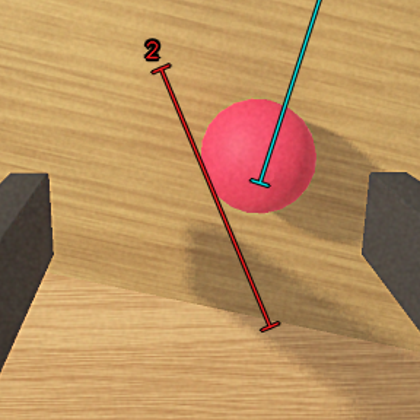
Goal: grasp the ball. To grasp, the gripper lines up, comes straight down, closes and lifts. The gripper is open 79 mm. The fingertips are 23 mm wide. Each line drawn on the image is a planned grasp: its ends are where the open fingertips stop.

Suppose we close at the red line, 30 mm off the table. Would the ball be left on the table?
Yes
